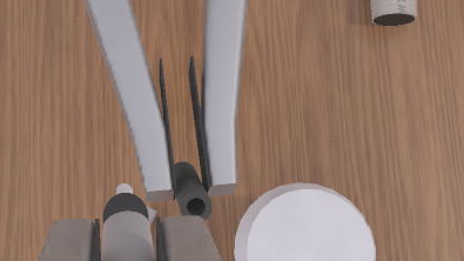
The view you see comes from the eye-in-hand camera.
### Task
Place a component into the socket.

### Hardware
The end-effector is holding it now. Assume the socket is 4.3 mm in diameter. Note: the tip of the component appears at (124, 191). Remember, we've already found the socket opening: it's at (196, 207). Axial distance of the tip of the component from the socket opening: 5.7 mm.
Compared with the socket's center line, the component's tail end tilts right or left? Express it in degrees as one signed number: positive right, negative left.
0

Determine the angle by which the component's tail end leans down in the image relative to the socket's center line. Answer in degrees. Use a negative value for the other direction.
0

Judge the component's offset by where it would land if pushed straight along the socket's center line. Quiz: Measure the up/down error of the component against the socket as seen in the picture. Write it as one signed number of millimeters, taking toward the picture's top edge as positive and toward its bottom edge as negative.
+5 mm

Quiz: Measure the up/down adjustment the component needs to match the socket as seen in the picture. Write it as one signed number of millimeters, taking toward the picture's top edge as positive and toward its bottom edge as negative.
-5 mm
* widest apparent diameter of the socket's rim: 18 px
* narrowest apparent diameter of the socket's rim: 18 px
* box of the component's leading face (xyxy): [115, 183, 132, 199]
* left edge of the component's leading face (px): (115, 191)
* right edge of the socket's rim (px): (205, 207)
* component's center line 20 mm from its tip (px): (125, 216)
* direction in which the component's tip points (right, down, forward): [-0.03, -0.11, 0.99]
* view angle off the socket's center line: 16°
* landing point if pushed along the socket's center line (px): (124, 185)
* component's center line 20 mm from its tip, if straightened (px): (125, 216)
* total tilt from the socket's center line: 0°
